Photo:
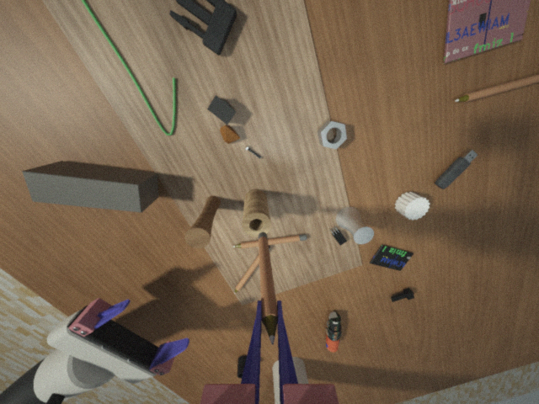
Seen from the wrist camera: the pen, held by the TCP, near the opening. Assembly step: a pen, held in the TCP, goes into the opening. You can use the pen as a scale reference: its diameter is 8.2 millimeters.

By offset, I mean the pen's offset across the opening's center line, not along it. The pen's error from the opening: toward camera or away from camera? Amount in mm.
Away from camera, 4 mm.
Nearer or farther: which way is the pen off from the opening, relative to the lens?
Farther
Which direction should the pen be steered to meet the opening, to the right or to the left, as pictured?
It should be steered to the left.
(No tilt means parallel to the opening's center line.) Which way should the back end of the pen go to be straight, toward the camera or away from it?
Away from the camera, by 7°.
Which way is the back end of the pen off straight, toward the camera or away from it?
Toward the camera, by 7°.
